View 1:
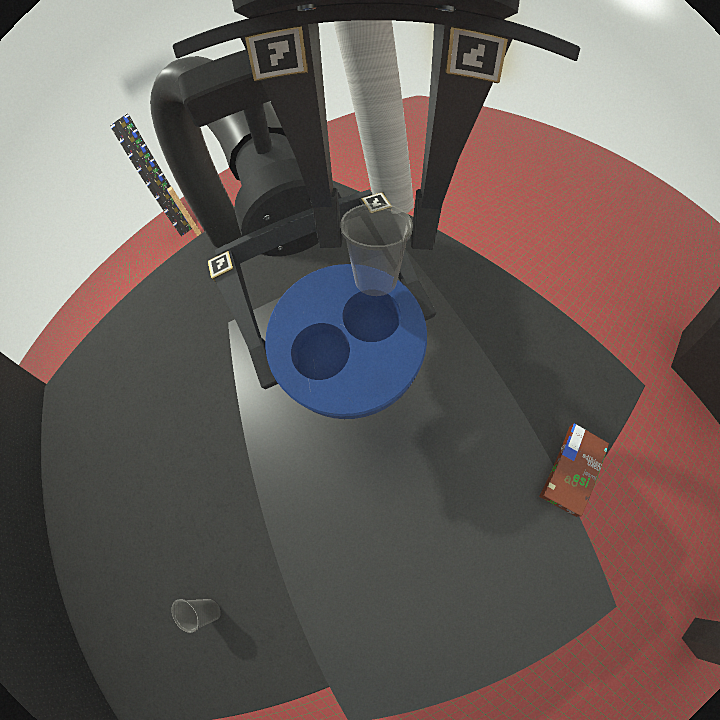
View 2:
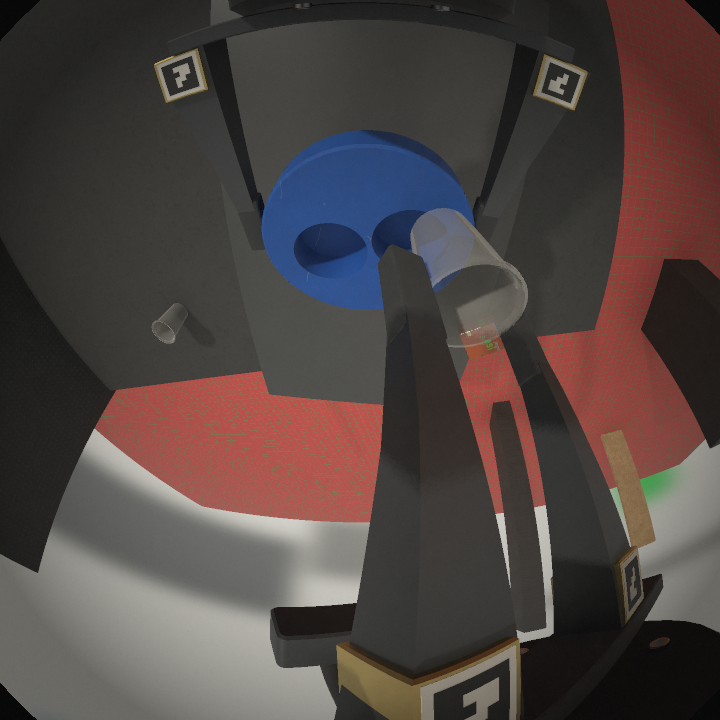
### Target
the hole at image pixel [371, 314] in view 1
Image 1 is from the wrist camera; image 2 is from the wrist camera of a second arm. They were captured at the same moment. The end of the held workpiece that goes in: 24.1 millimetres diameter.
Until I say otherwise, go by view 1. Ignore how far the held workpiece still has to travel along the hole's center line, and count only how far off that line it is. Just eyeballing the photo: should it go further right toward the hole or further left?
It should go further left.

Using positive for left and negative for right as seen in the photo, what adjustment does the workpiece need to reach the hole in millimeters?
+2.9 mm

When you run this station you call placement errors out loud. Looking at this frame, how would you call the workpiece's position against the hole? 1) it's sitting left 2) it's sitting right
2

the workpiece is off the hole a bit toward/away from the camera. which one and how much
away, 16.6 mm

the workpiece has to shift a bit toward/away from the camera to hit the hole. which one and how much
toward, 16.6 mm

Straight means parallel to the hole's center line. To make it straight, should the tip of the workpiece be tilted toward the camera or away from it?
The tip should be tilted 9° away from the camera.

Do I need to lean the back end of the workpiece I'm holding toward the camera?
Yes.
